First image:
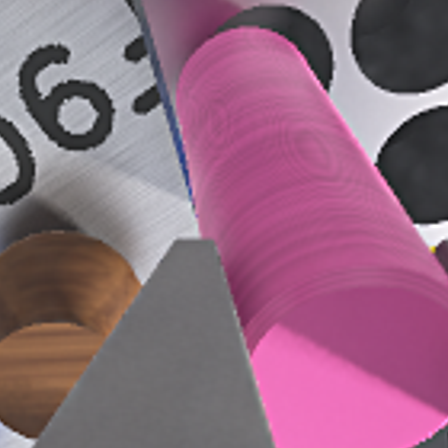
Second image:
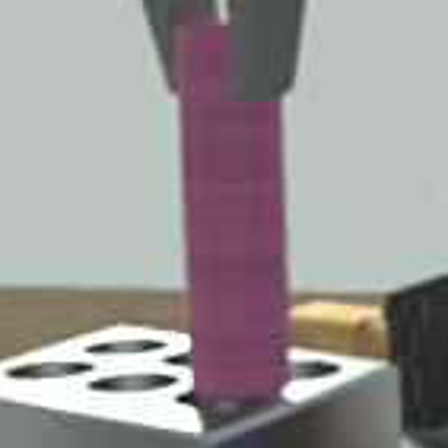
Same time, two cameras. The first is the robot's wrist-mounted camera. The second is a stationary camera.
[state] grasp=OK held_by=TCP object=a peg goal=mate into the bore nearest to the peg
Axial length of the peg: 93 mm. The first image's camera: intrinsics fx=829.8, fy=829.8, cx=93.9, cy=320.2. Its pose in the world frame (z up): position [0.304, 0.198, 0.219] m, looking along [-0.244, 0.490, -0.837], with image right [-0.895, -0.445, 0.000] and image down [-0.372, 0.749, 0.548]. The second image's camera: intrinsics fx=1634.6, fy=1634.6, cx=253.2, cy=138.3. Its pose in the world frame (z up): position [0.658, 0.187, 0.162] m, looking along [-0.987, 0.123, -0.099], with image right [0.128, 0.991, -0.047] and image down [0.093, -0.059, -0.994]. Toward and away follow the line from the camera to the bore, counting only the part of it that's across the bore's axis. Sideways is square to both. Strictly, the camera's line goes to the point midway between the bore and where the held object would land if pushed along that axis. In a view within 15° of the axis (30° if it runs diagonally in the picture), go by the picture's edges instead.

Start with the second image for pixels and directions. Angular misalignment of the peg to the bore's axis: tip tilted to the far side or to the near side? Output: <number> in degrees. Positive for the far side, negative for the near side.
1

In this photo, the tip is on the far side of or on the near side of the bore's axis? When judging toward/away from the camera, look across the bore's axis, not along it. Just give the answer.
near side

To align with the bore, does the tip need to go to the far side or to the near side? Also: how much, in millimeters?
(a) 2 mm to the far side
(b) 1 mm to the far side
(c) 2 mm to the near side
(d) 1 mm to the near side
a
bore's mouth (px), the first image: (264, 75)
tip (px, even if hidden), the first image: (241, 93)
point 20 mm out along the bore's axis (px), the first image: (284, 109)
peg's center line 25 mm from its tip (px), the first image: (260, 139)
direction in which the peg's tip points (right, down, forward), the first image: [0.02, -0.55, 0.84]
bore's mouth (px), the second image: (222, 396)
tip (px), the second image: (240, 389)
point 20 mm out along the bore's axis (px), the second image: (218, 319)
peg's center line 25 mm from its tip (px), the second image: (237, 292)
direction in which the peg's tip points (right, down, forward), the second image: [0.03, 0.99, 0.12]
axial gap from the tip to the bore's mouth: 2 mm
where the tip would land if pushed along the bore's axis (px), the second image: (241, 397)
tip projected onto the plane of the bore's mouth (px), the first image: (240, 89)
